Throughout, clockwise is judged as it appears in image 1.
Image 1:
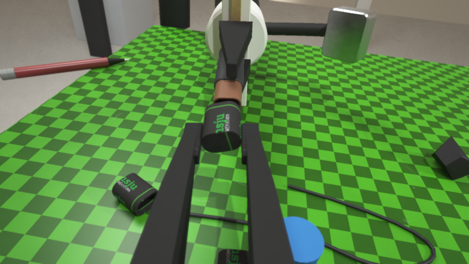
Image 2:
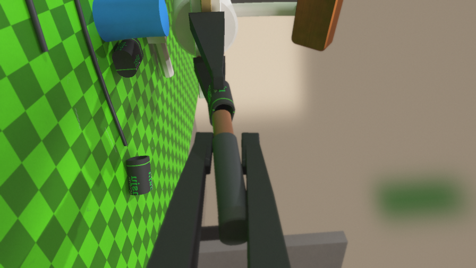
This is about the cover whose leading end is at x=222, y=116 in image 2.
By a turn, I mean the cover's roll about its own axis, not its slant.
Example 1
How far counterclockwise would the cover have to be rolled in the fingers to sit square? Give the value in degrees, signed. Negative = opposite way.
-13
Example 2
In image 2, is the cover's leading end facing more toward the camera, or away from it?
Toward
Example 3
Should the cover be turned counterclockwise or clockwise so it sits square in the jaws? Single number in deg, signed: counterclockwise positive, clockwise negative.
-13
